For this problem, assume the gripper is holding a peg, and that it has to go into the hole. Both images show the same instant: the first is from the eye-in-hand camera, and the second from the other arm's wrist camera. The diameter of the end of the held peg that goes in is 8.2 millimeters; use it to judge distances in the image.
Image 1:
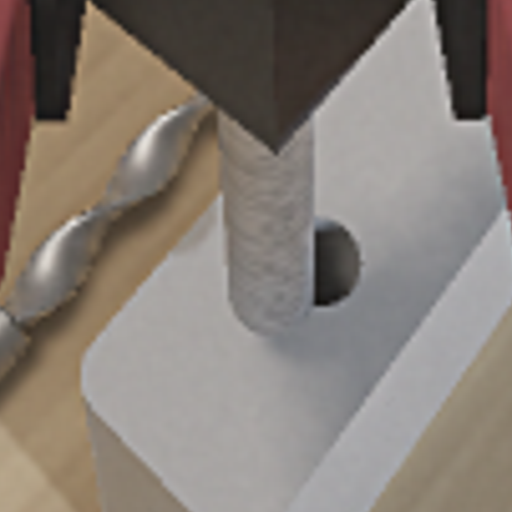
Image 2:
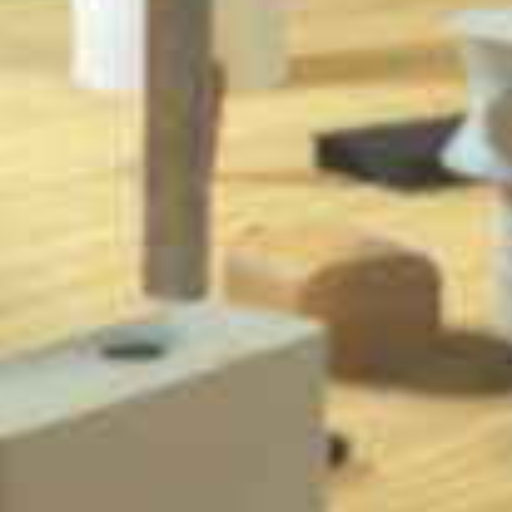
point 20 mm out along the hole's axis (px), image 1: [327, 175]
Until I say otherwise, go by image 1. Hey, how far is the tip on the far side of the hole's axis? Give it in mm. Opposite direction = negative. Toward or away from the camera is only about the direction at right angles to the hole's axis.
-5.5
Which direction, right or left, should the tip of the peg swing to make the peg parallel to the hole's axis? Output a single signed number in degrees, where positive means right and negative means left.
-3
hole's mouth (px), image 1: [319, 261]
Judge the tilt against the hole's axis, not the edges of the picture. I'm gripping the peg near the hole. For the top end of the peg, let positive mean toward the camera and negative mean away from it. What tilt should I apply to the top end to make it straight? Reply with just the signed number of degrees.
5
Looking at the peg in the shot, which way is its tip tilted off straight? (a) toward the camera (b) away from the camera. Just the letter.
a
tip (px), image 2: [176, 292]
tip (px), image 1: [271, 290]
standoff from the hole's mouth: 6.2 mm
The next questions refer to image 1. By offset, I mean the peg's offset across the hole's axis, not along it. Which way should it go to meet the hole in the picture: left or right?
Right
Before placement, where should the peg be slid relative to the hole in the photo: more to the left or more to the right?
It should be slid more to the right.
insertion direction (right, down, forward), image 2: [0.01, 0.98, 0.20]
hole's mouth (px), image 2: [134, 352]
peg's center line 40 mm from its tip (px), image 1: [263, 55]
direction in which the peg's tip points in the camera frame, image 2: [-0.02, 0.96, 0.29]
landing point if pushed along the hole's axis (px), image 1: [270, 314]
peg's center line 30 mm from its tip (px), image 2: [178, 54]
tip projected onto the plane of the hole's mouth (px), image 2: [177, 340]
